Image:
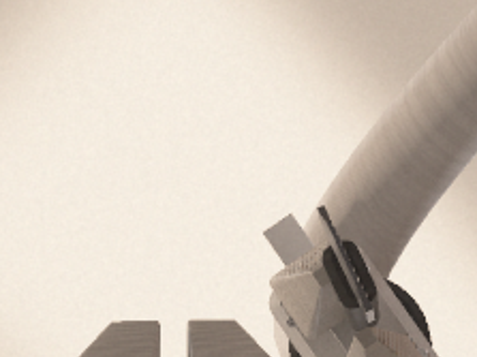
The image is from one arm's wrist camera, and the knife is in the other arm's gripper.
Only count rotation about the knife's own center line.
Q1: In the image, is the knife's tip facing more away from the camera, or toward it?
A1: Toward
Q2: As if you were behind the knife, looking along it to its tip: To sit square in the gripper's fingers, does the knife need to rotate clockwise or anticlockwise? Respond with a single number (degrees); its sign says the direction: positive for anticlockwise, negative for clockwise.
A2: -10
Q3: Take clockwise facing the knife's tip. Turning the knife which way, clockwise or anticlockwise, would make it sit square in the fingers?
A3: Anticlockwise
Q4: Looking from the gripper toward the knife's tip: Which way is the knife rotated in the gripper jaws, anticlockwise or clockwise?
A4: Anticlockwise
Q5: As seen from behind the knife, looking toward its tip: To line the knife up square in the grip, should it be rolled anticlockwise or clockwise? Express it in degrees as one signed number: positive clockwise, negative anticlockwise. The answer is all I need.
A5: 10
